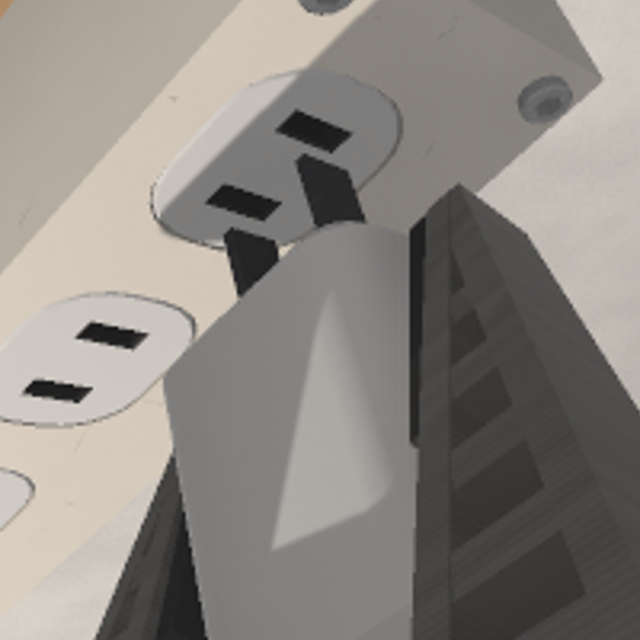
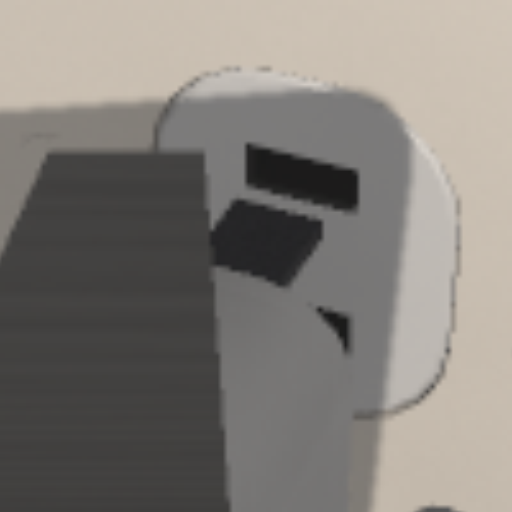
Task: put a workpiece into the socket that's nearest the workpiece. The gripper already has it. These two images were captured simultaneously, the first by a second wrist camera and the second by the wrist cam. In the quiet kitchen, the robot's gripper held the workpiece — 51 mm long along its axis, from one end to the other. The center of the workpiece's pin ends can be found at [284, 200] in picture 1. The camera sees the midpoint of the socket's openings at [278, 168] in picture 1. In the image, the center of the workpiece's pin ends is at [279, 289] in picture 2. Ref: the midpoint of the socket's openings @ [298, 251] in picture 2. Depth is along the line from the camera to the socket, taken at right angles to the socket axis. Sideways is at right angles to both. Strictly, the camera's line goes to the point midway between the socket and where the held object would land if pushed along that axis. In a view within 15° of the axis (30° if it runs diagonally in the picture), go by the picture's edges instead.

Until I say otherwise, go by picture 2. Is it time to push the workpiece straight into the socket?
Yes. It's lined up and straight, so push it straight in.
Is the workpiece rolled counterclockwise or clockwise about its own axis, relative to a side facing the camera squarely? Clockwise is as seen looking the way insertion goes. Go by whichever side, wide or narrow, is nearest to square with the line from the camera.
Counterclockwise
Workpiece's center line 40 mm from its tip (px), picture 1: [390, 555]
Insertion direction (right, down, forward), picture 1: [-0.30, -0.71, 0.64]
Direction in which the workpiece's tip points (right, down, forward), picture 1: [-0.29, -0.71, 0.64]
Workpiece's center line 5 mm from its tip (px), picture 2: [250, 331]
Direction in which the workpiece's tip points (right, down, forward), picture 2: [0.41, -0.48, 0.78]
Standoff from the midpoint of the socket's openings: 4.8 mm
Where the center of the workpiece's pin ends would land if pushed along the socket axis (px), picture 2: [305, 251]
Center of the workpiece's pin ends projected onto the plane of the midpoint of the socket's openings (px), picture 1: [274, 168]
